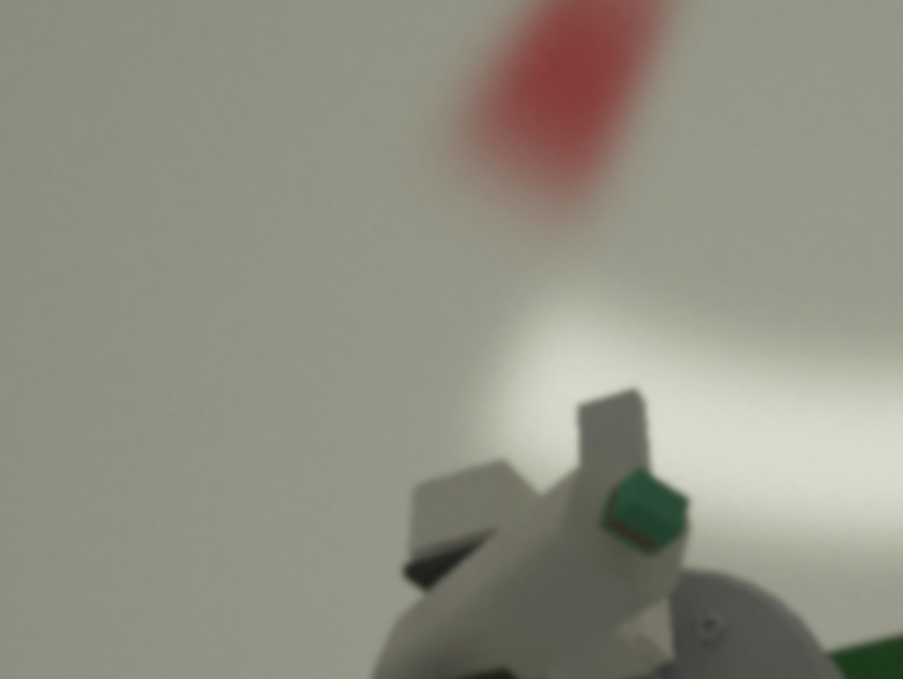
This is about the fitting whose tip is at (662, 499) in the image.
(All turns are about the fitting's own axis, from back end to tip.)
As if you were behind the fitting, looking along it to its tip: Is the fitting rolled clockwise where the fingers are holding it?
No
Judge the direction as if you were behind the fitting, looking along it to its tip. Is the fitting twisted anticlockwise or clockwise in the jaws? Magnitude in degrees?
17 degrees anticlockwise
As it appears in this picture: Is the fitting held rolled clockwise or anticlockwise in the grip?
Clockwise
